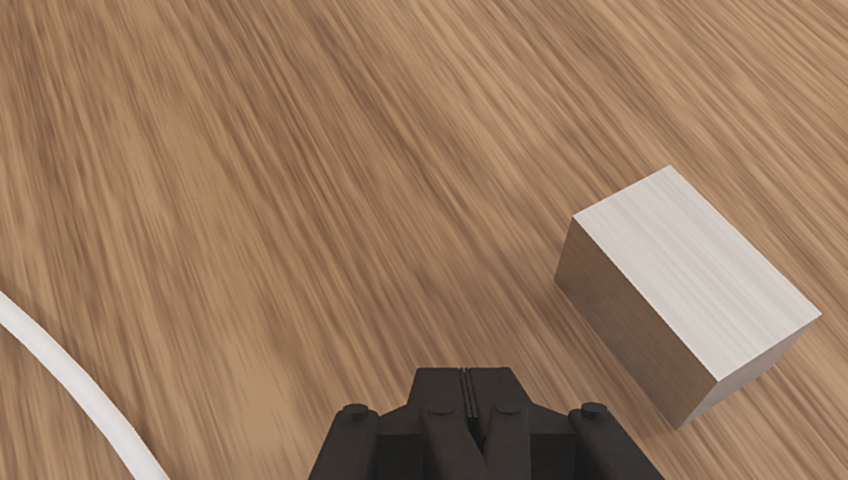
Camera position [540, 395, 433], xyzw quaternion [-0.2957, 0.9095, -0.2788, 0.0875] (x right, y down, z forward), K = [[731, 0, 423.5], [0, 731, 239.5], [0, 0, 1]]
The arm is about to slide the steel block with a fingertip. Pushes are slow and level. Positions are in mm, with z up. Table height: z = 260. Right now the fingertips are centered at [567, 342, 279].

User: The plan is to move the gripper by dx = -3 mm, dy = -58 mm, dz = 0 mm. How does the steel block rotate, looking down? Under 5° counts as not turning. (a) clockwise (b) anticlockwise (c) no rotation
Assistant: a

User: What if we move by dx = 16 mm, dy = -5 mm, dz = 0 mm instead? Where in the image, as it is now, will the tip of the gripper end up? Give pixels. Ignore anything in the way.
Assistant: [420, 355]
